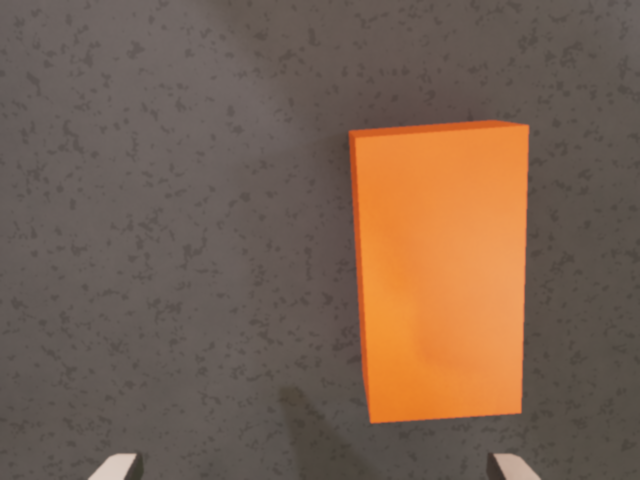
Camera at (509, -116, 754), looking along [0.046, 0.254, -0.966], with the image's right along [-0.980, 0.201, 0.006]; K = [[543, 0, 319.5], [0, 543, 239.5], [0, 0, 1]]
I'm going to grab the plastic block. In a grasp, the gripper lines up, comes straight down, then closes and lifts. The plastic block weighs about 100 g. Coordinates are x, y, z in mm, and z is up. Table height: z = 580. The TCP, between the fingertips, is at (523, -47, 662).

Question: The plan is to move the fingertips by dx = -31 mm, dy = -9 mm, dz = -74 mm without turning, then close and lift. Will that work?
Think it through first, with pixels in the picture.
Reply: Open fingertips: (300, 272) and (510, 273)
Their height above the table: 8 mm
Way in: clear.
The fingers overlap it by 21 mm from their tips.
Width at the pads: 45 mm
Once gripped, the pads press on it head-on.
Weight: about 100 g
Center of mass: (433, 269), 4 mm horizontally from the middle of where it's gripped
The pads can hold that.
Answer: Yes
